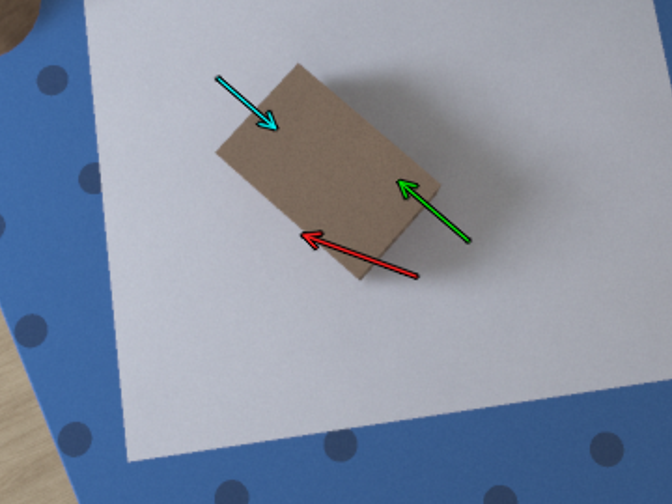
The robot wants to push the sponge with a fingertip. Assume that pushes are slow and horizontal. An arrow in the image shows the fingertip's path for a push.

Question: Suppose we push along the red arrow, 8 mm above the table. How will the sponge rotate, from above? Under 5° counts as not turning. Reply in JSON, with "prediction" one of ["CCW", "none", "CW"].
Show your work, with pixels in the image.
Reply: The push goes from (416, 276) to (304, 235).
In the image, it goes mostly left.
The center of mass is at (329, 174).
The push's line passes below the center of mass.
Pushing left, below the center of mass, turns it clockwise.
Answer: {"prediction": "CW"}
